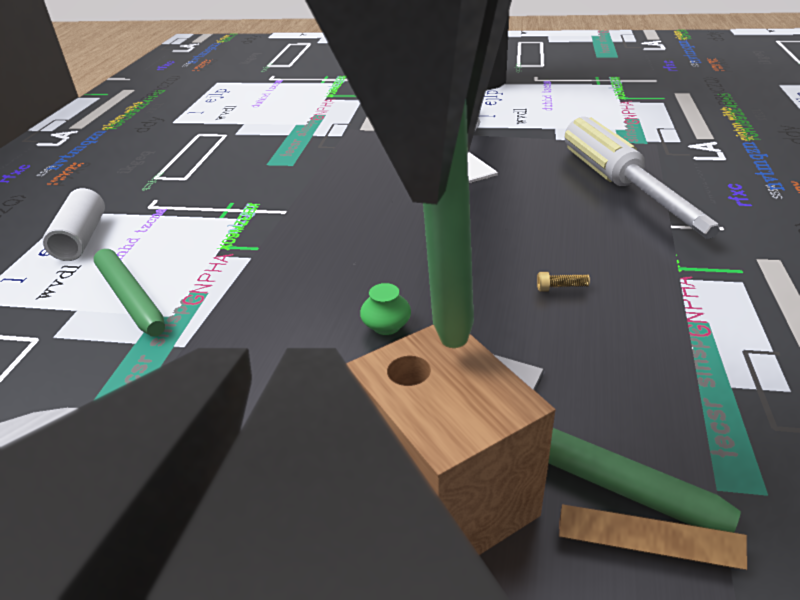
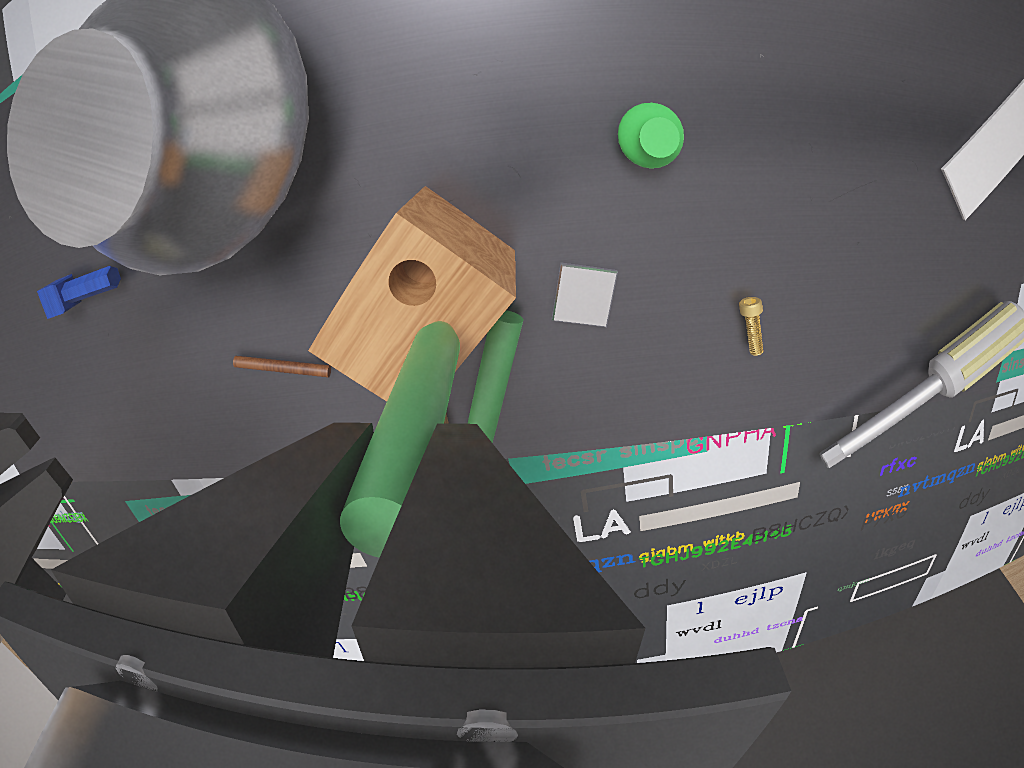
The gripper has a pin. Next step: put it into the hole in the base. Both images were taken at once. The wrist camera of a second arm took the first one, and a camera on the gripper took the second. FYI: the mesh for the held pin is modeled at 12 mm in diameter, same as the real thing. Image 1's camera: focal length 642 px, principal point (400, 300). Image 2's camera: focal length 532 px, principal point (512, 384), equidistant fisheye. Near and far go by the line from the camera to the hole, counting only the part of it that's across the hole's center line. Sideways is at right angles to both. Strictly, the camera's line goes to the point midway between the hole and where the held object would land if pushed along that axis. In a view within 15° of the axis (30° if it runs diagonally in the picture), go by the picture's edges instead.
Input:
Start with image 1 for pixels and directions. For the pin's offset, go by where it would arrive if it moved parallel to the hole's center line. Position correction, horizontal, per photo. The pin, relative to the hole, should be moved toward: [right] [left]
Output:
Left
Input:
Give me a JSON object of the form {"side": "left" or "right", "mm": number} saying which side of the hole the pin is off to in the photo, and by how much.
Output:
{"side": "right", "mm": 14}
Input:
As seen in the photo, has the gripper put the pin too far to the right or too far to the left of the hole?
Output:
It has put it too far to the right.
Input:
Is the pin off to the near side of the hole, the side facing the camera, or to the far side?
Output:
far
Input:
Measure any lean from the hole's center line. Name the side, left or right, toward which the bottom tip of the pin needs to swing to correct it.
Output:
left
